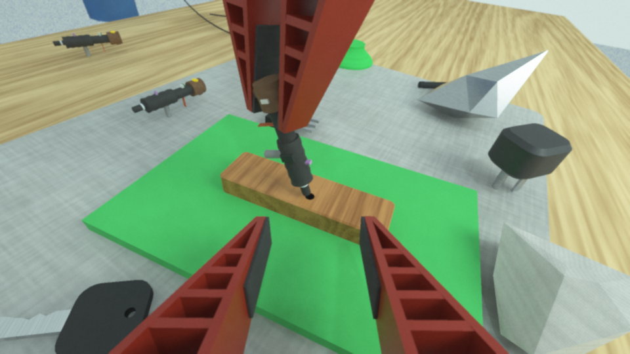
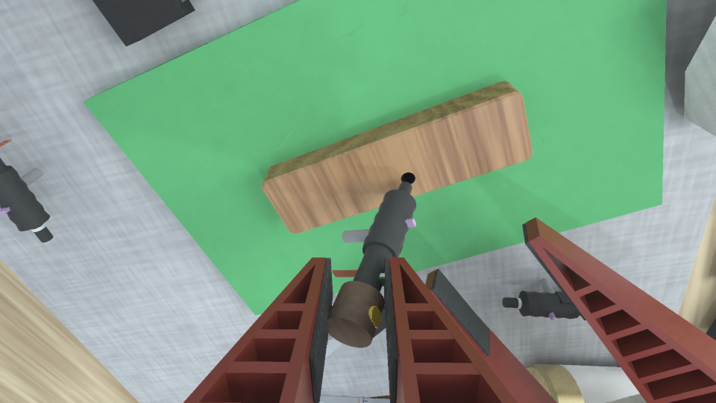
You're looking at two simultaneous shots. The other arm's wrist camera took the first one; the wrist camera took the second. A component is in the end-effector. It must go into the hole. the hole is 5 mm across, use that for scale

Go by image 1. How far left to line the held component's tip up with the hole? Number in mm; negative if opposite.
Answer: -1.7
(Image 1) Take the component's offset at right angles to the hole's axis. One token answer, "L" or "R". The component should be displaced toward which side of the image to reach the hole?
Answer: R
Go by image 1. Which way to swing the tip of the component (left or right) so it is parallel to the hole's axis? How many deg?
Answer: left, 19°
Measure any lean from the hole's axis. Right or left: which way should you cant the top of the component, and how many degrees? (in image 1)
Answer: Right, 19 degrees
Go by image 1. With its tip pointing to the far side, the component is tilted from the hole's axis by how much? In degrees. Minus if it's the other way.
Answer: -6
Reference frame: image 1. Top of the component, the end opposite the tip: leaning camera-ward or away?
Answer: Away
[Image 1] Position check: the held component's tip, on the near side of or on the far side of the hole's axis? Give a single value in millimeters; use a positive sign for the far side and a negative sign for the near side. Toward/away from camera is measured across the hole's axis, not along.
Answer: -0.6
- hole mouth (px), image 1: (309, 196)
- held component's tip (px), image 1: (306, 193)
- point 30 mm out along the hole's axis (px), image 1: (314, 149)
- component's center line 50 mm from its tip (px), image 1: (274, 99)
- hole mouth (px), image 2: (408, 178)
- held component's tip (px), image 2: (406, 186)
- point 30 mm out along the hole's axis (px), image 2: (417, 231)
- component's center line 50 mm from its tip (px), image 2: (358, 305)
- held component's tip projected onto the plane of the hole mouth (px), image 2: (405, 182)
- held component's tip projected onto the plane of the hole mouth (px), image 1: (306, 196)
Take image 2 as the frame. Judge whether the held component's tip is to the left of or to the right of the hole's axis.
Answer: left
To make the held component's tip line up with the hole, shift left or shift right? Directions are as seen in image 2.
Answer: right
